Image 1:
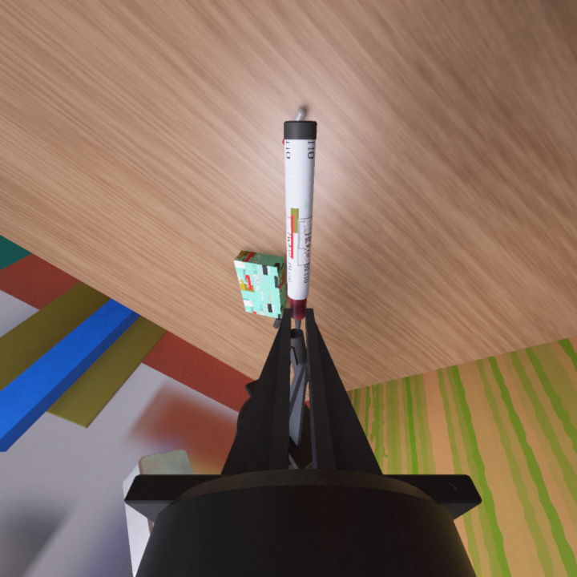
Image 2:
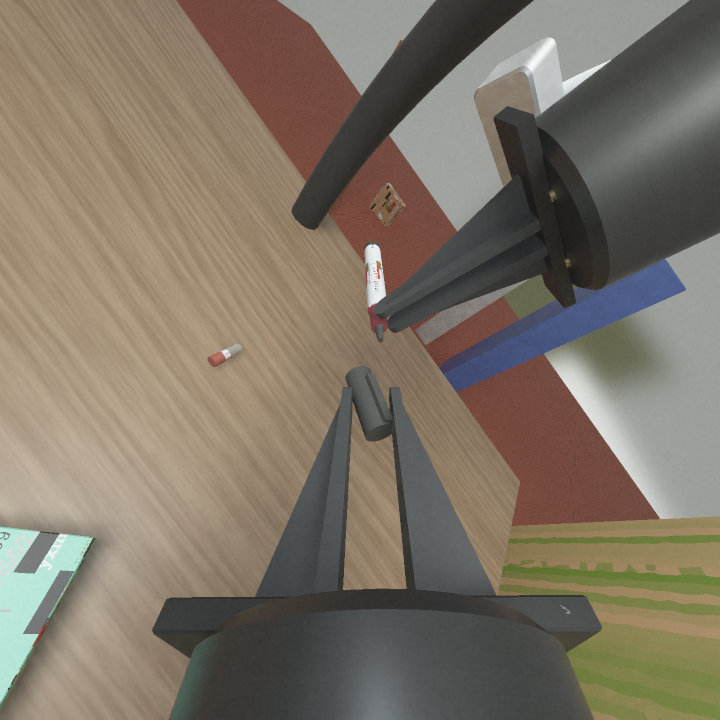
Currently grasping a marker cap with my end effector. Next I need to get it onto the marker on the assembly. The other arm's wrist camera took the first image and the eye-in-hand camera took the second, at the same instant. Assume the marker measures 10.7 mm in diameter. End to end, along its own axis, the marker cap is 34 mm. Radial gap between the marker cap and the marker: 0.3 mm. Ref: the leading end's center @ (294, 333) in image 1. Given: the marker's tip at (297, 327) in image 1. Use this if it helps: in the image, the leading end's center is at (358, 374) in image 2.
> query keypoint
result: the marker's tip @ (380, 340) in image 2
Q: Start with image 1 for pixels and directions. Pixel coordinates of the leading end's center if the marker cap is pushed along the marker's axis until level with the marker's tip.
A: (294, 313)

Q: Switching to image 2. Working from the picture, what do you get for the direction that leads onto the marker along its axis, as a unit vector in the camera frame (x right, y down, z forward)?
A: [-0.03, -0.75, 0.67]

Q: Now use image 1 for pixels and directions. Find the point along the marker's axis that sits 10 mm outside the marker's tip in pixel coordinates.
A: (297, 337)

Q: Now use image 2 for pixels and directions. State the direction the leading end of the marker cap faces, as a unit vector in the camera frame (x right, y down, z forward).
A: [-0.30, -0.72, 0.62]

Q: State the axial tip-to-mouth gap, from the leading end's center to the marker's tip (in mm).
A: 19.2 mm

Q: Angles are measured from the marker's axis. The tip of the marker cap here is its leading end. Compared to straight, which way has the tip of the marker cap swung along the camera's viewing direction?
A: Toward the camera

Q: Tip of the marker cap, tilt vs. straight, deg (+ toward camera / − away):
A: 2°

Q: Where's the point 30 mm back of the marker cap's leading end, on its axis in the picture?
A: (377, 424)

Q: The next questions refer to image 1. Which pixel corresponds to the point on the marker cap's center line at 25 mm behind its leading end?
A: (299, 359)

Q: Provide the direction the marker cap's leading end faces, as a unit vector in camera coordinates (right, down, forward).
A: [-0.18, -0.90, -0.39]

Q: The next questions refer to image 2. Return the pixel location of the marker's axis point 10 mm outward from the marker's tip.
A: (381, 353)

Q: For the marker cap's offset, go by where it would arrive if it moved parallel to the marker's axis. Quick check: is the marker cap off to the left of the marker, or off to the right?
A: It's off to the left.

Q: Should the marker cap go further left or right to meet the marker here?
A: right

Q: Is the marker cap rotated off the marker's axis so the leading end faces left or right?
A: Left

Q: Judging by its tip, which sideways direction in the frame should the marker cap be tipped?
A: Right

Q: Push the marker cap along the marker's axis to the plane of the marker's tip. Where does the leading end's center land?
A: (357, 348)

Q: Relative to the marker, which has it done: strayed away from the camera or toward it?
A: away

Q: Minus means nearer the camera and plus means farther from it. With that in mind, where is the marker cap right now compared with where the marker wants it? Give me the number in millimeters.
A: +5.6 mm
